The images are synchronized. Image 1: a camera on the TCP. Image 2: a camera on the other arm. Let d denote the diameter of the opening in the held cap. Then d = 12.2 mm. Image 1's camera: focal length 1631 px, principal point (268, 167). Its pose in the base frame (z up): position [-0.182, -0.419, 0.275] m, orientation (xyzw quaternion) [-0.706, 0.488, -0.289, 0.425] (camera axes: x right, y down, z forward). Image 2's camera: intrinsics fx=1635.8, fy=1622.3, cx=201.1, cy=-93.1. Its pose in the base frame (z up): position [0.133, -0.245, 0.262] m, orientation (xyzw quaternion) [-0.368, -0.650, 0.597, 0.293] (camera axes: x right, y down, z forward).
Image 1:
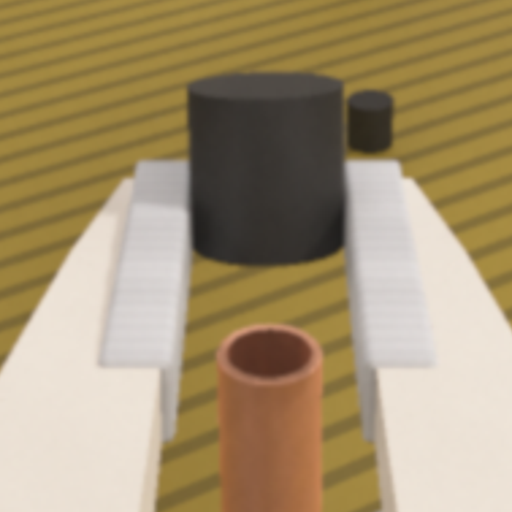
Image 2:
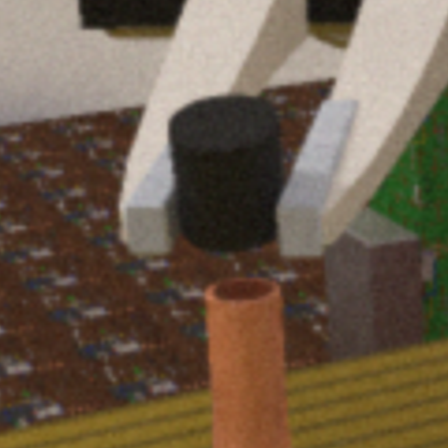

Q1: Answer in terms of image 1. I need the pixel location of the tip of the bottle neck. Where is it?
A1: (269, 352)
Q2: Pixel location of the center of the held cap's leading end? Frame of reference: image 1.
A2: (268, 246)
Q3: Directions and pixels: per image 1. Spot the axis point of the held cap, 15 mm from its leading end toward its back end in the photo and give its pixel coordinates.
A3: (265, 98)
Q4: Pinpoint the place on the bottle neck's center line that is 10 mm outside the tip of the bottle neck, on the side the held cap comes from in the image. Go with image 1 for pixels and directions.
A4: (268, 268)
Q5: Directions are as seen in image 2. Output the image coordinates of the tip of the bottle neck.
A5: (243, 289)
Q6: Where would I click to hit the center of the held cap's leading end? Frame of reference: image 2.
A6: (234, 223)
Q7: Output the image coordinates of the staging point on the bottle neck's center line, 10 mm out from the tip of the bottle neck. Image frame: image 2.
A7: (239, 222)
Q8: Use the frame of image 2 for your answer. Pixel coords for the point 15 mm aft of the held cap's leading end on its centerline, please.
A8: (224, 130)
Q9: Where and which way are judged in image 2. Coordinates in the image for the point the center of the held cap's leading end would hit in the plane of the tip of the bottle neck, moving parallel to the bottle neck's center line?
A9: (238, 297)
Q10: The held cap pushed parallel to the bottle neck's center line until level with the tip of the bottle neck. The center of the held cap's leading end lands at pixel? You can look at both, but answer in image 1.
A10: (269, 336)
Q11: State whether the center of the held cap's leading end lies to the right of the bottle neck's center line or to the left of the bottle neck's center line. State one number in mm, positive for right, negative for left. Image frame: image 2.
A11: -0.6
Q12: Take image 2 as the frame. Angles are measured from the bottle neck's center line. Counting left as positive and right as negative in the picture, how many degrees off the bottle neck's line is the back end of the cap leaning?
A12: 3°
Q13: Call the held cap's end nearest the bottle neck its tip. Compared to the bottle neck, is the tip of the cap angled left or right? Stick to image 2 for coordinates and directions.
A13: Right.
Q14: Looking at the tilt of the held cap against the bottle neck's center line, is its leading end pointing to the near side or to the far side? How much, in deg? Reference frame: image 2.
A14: Far side, 15°
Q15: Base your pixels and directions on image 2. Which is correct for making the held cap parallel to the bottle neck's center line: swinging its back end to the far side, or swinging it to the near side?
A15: Far side
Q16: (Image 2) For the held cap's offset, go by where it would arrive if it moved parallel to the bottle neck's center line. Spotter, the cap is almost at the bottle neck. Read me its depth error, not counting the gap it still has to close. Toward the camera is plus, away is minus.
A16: +2.8 mm
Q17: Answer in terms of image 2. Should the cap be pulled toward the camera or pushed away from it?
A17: pushed
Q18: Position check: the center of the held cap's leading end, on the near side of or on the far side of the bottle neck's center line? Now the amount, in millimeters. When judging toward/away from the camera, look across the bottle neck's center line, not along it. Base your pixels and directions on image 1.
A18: Far side, 2.9 mm
